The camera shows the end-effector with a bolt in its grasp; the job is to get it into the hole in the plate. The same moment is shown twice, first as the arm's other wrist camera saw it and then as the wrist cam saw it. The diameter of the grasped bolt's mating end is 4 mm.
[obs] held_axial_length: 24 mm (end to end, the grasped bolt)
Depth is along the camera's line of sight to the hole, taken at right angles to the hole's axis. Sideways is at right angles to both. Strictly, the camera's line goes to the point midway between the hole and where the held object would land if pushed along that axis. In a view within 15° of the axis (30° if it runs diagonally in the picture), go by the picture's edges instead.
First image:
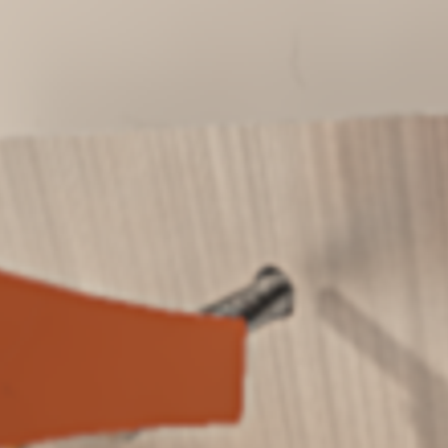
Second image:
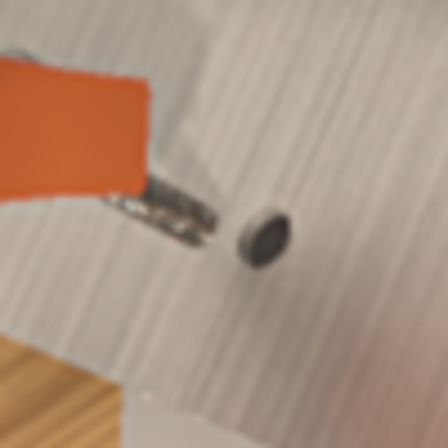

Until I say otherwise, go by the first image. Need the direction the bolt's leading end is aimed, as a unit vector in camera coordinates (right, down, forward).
[0.69, -0.43, 0.58]
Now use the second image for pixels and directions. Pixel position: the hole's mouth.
(264, 237)
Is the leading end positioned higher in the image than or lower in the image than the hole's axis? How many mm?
Lower, 2 mm
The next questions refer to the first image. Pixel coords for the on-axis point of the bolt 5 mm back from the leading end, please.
(246, 310)
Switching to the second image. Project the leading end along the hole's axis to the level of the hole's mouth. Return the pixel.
(224, 243)
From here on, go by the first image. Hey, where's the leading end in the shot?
(280, 292)
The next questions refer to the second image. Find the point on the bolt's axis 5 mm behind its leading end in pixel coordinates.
(161, 206)
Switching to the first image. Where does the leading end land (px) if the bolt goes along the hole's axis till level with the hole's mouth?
(302, 282)
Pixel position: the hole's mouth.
(274, 293)
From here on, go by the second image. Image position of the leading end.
(202, 230)
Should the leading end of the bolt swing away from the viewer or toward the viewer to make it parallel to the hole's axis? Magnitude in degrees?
Away, 4°
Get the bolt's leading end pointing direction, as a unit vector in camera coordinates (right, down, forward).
[0.74, 0.37, 0.56]
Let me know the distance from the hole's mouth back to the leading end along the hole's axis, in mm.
3 mm
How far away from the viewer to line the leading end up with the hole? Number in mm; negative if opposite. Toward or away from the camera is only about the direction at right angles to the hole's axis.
-4
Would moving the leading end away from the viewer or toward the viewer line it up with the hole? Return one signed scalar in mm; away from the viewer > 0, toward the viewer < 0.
-4
